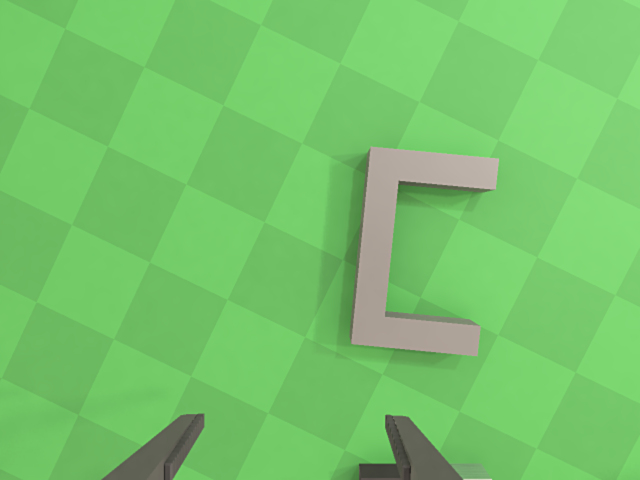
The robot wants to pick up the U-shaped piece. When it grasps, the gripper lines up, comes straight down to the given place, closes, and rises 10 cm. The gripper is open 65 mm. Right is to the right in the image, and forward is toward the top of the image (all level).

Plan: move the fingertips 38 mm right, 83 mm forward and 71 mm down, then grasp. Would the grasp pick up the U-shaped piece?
Yes

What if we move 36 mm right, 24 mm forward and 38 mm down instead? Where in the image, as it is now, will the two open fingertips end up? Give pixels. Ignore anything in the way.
(308, 325) and (447, 326)

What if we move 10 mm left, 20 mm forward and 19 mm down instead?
(195, 347) and (351, 347)

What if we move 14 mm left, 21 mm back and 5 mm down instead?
(174, 466) and (345, 468)

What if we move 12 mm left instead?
(172, 419) and (352, 420)
